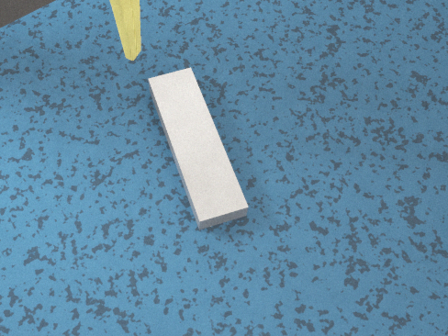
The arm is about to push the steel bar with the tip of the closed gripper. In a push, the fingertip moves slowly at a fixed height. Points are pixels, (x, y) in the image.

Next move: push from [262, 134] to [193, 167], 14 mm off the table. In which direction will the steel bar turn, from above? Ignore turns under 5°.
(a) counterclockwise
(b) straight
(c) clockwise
c
